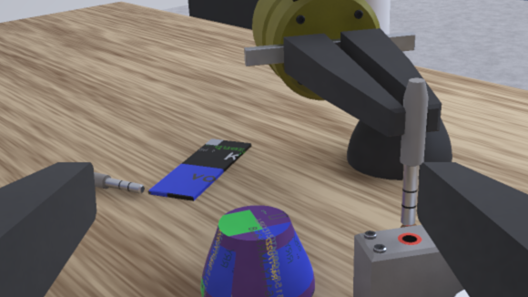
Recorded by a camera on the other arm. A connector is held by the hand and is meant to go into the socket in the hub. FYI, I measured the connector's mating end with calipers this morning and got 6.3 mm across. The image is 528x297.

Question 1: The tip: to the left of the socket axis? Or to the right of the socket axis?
Left
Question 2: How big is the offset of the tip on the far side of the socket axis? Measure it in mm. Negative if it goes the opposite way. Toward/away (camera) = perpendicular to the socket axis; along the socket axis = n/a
2.8
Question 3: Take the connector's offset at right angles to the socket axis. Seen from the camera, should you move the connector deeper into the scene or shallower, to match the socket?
Shallower
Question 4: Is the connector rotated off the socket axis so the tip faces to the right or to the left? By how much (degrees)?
0 degrees
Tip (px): [407, 223]
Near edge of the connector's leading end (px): [407, 225]
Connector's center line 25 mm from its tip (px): [411, 172]
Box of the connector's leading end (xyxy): [402, 221, 412, 225]
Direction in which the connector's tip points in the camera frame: [0.05, 0.89, 0.46]
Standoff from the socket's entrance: 6.1 mm
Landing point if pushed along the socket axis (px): [407, 235]
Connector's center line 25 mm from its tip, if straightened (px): [411, 172]
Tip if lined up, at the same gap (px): [410, 226]
